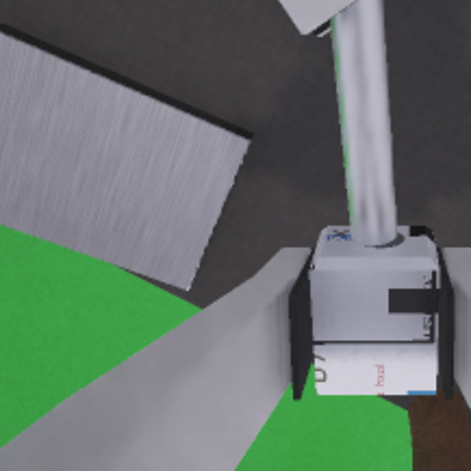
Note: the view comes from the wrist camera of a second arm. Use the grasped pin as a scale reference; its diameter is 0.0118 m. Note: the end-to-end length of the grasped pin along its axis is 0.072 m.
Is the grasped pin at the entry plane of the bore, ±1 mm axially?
Yes
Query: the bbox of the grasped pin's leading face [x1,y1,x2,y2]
[351, 224, 397, 245]
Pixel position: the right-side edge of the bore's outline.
x=404, y=238
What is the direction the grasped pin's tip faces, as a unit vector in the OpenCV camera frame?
[0.06, 0.88, 0.46]
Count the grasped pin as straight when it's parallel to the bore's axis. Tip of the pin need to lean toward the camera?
Yes
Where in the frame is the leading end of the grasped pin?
x=374, y=235
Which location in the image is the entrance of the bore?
x=380, y=238
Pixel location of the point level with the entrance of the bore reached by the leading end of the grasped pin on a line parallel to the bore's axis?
x=374, y=238
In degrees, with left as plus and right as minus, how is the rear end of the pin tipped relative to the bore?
+3°
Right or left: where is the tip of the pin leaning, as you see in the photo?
right
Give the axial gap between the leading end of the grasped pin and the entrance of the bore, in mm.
0.8 mm
